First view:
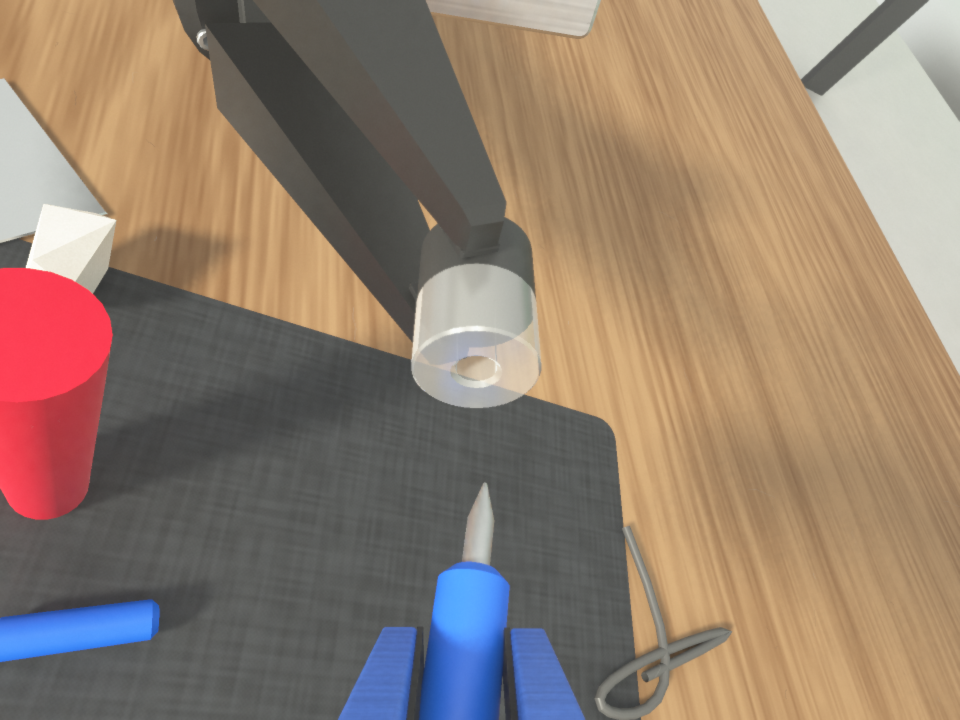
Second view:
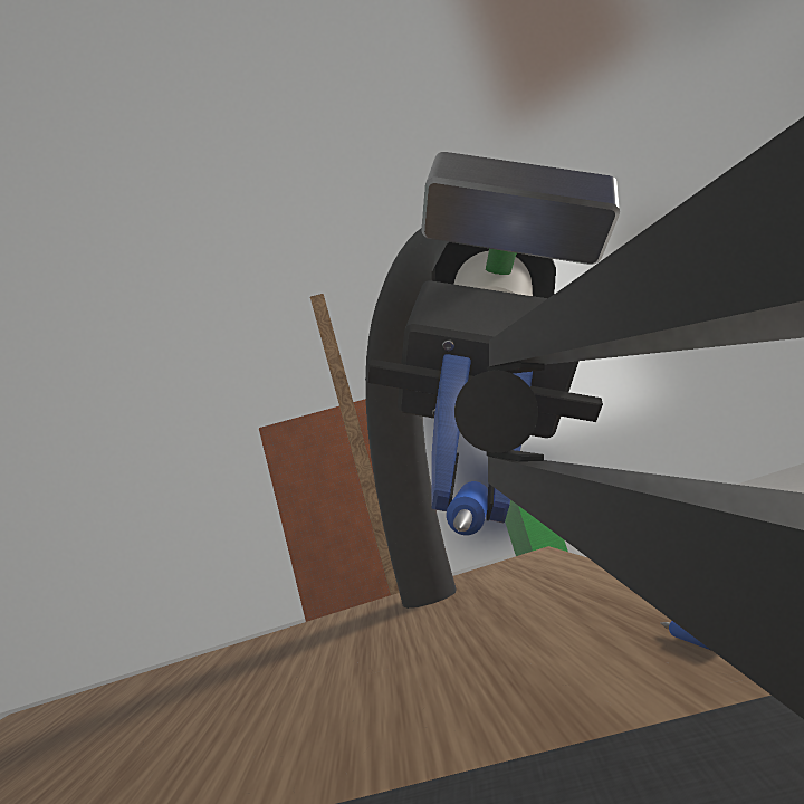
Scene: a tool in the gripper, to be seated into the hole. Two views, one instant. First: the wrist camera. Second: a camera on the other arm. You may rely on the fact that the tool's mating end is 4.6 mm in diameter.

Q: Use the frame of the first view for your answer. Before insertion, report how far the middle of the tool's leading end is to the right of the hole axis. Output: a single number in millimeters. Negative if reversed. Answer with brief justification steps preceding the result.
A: Tip at [485, 483], hole at [476, 372]
Gap along the axis ≈ 0.2 mm
Pushed straight in, it lands at [485, 482]
Its miss has a component of 8.3 px to the right
Scale that way ≈ 6.31 px/mm
Offset = 8.3 / 6.31 = 1.3 mm
=> 1.3

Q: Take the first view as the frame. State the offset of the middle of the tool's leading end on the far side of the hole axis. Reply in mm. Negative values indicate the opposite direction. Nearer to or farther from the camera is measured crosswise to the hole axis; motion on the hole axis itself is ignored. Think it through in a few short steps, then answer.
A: Tip at [485, 483], hole at [476, 372]
Gap along the axis ≈ 0.2 mm
Pushed straight in, it lands at [485, 482]
Its miss has a component of 108.6 px further from the camera
Scale that way ≈ 3.4 px/mm
Offset = 108.6 / 3.4 = 31.9 mm
=> 31.9

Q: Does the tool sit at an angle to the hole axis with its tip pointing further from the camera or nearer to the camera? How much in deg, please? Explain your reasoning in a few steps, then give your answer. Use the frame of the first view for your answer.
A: If it were straight, the tool would be seen about 62° from end-on
It's seen about 61° from end-on
Its rear end leans 62 - 61 = 1° nearer to the camera, so its tip points further from the camera
=> 1° further

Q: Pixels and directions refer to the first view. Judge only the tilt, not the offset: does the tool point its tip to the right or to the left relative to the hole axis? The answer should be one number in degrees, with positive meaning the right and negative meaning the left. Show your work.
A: Tip at [485, 483]
30 mm back along its center line: [464, 663]
If it were straight, that would be at [486, 665]
The difference has a component of 22.3 px to the left
At about 6.76 px/mm, that's 22.3 / 6.76 = 3.3 mm
Its rear end leans asin(3.3 / 30) = 6° that way, so its tip points to the right
=> 6

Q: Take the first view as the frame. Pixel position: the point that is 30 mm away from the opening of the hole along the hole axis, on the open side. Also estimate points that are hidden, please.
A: [475, 590]

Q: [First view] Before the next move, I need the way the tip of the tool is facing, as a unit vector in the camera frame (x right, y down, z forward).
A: [0.12, -0.77, 0.63]

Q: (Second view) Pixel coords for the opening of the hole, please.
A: [488, 411]

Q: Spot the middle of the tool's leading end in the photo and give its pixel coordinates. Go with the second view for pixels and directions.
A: [459, 528]

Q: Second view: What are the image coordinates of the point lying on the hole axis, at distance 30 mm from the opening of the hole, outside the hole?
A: [482, 411]

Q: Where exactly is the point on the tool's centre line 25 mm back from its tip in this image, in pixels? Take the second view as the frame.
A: [467, 511]

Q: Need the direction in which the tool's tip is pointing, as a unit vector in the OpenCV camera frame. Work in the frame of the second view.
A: [-0.21, -0.03, -0.98]

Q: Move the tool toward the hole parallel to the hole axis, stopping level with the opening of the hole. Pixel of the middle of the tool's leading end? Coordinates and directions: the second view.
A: [459, 528]
